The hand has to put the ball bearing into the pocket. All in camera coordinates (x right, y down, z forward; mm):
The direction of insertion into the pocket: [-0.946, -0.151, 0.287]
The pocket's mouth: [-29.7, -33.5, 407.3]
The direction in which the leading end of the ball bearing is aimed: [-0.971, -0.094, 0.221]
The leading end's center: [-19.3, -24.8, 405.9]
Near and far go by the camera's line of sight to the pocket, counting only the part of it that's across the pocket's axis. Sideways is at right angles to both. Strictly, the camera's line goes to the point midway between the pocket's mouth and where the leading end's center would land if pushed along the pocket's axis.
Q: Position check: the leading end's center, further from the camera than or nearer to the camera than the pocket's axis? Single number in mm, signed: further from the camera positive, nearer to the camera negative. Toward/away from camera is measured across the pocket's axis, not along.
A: 1.6
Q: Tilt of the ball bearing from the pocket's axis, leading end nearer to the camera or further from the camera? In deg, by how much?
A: nearer, 4°
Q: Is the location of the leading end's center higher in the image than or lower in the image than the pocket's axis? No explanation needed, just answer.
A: lower
